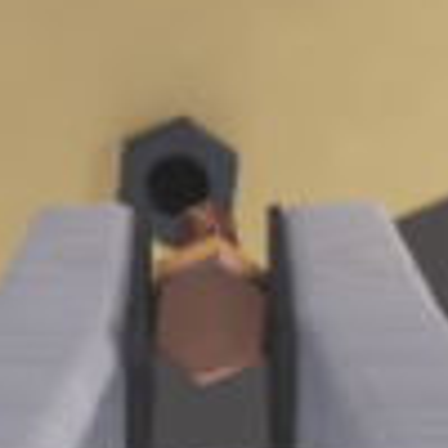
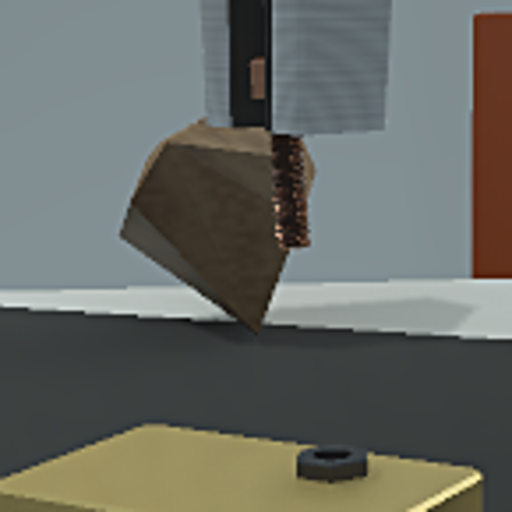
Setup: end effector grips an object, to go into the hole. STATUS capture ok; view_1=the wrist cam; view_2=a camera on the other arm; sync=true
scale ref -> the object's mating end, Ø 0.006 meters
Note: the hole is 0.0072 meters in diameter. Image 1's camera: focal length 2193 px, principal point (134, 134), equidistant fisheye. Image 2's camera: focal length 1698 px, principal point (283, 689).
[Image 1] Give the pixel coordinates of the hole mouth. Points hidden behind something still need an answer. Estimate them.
(177, 186)
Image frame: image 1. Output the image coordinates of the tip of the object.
(206, 235)
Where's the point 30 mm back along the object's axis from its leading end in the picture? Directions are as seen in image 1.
(210, 317)
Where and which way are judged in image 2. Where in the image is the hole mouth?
(332, 454)
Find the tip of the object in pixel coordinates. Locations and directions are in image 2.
(294, 246)
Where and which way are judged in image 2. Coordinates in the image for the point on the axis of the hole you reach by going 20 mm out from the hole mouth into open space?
(329, 344)
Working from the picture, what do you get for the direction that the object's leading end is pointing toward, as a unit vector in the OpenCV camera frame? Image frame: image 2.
[0.09, 0.90, 0.42]
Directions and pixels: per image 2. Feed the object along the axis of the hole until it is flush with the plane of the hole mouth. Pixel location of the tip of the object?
(301, 456)
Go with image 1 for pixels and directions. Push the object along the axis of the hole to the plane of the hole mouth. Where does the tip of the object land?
(204, 143)
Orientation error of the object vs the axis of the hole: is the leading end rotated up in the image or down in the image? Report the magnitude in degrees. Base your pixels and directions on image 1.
Down, 3°
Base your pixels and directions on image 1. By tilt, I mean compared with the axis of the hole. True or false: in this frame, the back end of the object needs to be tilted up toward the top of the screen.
False
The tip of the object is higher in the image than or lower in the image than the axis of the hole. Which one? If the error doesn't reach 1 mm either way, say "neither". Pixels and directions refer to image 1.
Higher
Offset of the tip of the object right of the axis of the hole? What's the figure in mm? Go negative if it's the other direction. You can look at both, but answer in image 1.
2.9
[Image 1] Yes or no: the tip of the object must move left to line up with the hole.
Yes
